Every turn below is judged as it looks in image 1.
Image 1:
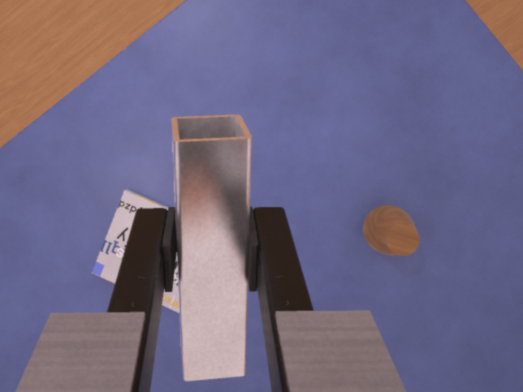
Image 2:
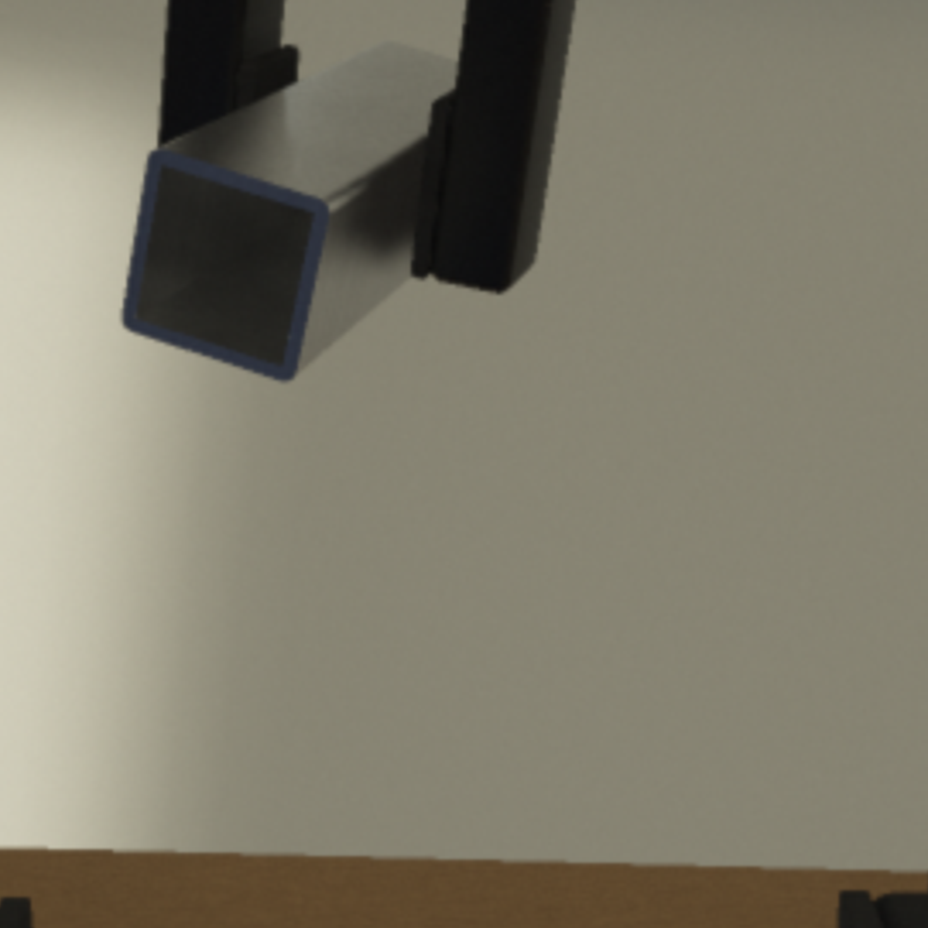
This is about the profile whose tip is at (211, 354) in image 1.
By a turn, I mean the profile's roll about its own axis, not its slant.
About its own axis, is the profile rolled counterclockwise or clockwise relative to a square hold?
Counterclockwise
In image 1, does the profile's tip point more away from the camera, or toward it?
Away
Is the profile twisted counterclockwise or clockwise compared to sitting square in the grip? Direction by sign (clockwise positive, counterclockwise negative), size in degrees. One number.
-6
